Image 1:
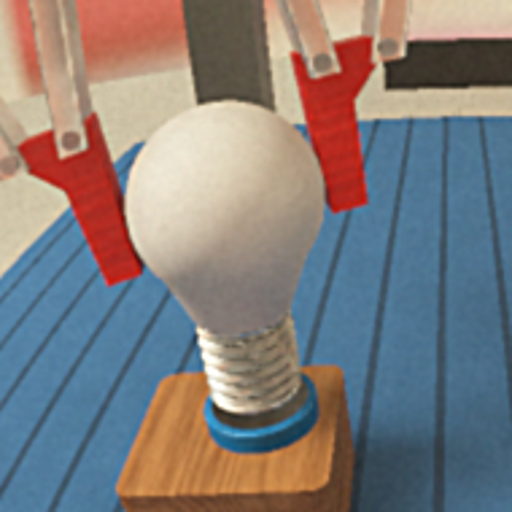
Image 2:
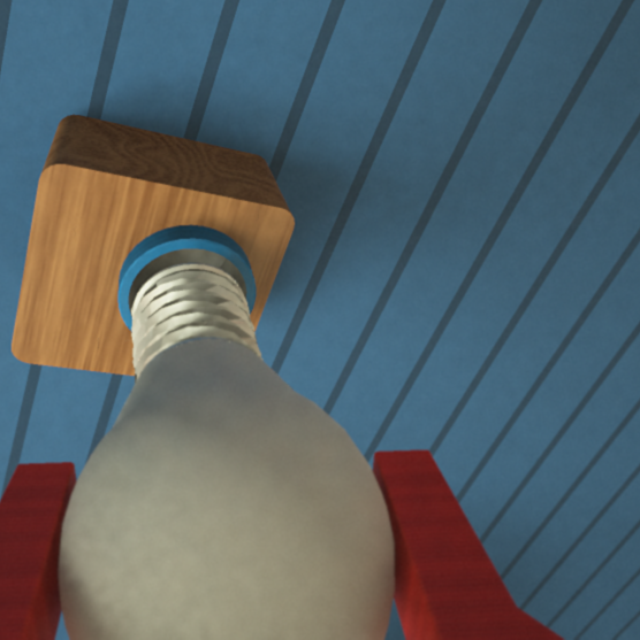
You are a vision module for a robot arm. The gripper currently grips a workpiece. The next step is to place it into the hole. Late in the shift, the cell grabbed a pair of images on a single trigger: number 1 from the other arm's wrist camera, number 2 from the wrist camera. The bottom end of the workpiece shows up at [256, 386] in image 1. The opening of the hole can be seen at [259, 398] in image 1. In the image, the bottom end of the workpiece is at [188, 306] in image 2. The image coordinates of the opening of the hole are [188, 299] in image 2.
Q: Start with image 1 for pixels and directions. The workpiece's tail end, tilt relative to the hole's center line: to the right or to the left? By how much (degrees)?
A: right, 1.4°

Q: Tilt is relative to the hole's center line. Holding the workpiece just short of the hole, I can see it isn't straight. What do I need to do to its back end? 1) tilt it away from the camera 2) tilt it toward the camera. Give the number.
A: 1

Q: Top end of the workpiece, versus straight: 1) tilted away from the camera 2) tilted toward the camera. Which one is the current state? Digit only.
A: 2
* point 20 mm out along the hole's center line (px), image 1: [246, 337]
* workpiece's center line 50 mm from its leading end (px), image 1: [228, 221]
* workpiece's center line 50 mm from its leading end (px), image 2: [221, 508]
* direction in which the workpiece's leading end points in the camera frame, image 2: [-0.16, -0.48, 0.86]
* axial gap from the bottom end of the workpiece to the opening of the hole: 3.6 mm
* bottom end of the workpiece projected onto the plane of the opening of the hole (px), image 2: [187, 297]
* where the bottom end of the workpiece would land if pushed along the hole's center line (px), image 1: [258, 397]

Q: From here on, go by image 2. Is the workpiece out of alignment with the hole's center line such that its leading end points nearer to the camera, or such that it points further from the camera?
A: nearer

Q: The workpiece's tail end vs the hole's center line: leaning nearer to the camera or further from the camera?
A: further
